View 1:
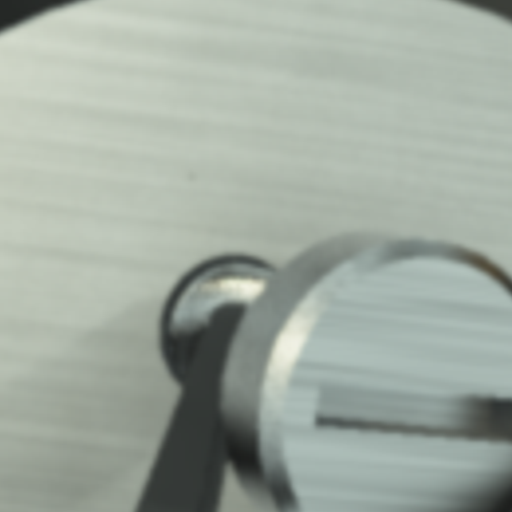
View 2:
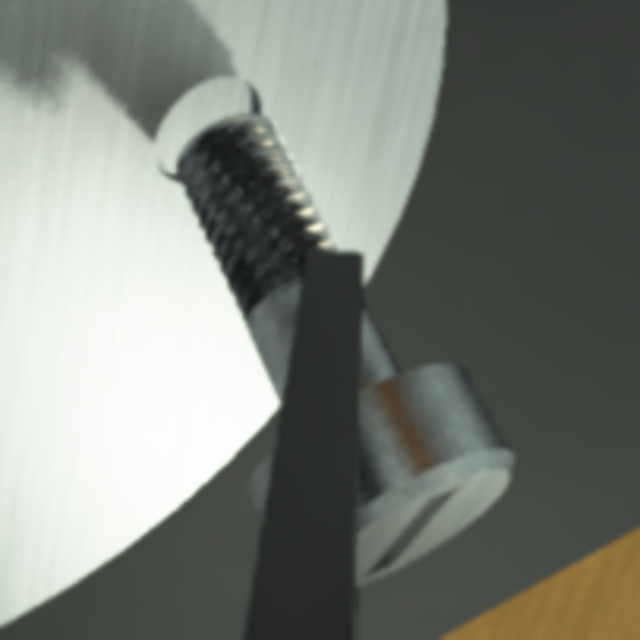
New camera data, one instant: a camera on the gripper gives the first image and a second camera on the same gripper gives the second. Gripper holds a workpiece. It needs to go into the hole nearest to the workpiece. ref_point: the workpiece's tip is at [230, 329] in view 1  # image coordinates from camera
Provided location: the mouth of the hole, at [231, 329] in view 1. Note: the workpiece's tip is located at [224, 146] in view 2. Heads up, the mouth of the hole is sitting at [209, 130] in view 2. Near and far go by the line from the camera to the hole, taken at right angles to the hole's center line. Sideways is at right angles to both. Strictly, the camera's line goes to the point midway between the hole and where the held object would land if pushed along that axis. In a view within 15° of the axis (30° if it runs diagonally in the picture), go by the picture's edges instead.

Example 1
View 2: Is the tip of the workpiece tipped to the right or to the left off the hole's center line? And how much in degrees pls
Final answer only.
Right, 16°

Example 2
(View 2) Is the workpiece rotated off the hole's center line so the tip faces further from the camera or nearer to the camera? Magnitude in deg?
Nearer, 11°

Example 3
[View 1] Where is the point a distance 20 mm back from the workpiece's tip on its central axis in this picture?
[305, 362]

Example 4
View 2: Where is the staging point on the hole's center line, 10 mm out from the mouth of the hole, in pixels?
[258, 181]

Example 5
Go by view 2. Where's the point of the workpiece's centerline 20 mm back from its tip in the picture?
[301, 306]

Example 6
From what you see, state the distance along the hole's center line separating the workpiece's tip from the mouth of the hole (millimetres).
3.2 mm

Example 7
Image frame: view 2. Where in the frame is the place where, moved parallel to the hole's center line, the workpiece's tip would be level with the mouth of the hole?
[209, 130]

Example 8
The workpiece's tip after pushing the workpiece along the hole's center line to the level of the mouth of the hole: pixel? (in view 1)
[230, 329]

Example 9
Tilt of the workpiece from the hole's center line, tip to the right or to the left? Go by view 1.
Left

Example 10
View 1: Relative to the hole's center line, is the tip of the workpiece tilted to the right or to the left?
Left
